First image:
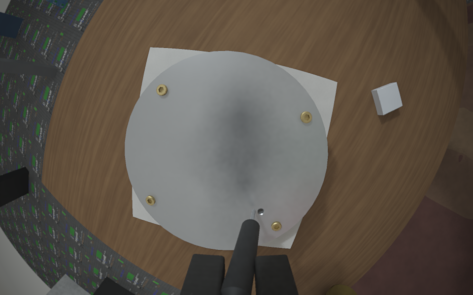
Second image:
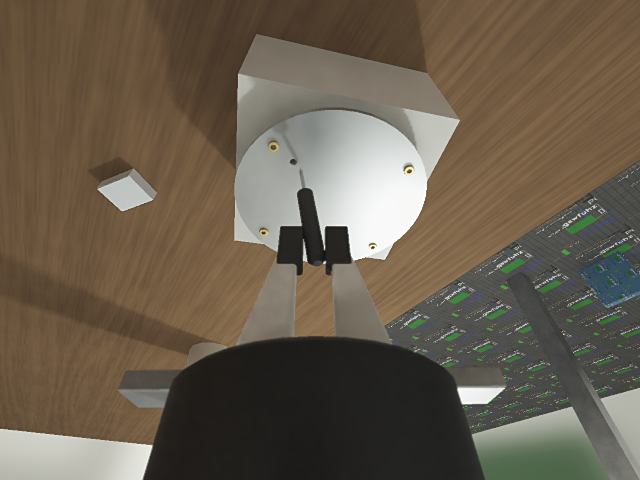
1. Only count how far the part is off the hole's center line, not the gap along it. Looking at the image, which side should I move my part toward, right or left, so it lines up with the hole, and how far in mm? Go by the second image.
Left, 3.9 mm
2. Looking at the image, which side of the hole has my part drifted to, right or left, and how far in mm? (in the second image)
Right, 3.9 mm
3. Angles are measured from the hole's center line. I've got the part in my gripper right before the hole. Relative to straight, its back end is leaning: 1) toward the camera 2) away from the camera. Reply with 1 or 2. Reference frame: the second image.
2
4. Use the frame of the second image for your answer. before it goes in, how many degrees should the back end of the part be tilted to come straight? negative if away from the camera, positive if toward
+4°
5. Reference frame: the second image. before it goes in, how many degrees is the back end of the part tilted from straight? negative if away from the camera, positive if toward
-4°
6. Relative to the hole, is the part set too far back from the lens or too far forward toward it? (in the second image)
Too far back from the lens, 2.1 mm.
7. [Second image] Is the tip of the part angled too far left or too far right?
Too far left
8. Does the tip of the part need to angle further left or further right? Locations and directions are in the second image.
Further right
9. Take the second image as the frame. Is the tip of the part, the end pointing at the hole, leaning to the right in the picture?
No
